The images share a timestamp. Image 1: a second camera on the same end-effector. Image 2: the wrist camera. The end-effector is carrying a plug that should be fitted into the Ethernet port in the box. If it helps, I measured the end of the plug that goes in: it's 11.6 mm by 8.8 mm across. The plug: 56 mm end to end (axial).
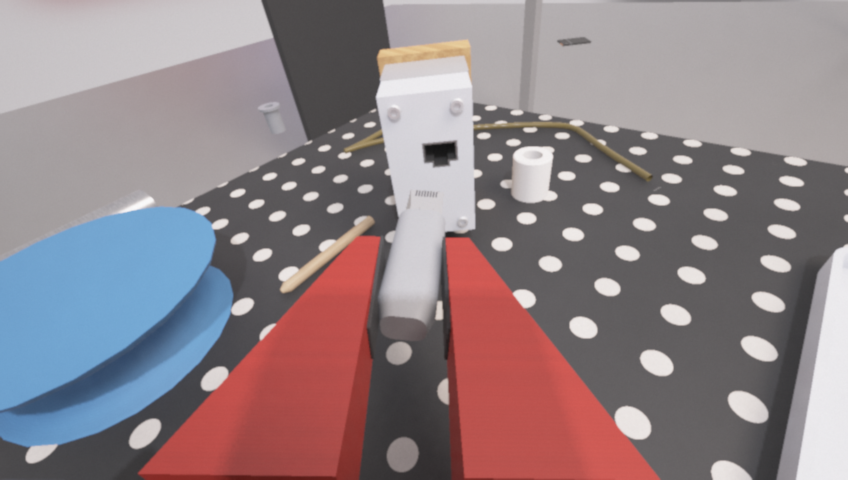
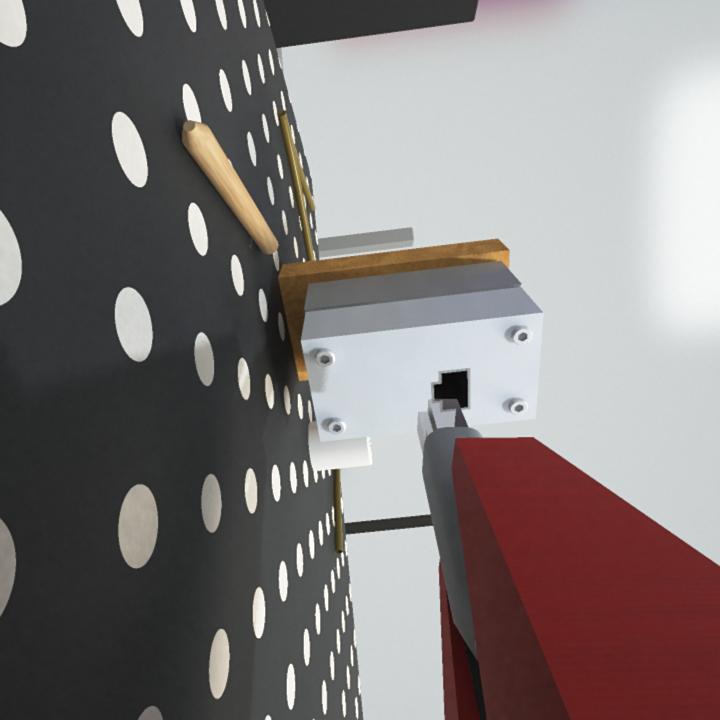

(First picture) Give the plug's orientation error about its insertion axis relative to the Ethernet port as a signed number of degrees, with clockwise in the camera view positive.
7°
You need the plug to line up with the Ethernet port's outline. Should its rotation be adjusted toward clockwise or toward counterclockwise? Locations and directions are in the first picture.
It should be adjusted toward counterclockwise.
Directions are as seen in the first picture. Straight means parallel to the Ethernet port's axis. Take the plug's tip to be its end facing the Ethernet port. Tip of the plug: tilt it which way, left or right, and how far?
6° to the left
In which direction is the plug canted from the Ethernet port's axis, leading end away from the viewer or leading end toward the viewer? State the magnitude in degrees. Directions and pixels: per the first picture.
0°
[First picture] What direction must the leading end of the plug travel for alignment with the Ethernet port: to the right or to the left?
Right
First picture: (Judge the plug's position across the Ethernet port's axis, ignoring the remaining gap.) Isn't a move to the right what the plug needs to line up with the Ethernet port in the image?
Yes
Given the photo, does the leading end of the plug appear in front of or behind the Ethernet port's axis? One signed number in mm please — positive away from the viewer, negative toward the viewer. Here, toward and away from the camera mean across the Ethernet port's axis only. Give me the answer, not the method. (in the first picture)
+7.6
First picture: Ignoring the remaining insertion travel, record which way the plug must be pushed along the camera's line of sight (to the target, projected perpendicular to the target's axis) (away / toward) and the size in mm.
Toward, 7.6 mm
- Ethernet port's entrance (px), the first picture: (440, 152)
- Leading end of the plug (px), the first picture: (426, 198)
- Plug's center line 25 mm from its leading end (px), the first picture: (418, 243)
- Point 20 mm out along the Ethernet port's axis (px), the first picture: (441, 178)
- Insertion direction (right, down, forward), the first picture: [0.01, -0.64, 0.77]
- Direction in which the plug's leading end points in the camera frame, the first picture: [0.11, -0.65, 0.75]
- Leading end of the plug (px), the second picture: (440, 420)
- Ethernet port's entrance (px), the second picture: (454, 390)
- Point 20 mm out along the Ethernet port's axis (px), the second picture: (470, 435)
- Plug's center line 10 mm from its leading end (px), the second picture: (448, 443)
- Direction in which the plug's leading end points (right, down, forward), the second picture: [-0.01, -0.40, 0.92]
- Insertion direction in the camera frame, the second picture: [-0.02, -0.49, 0.87]
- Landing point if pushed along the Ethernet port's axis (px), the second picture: (427, 375)
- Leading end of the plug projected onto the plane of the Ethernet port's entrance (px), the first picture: (426, 169)
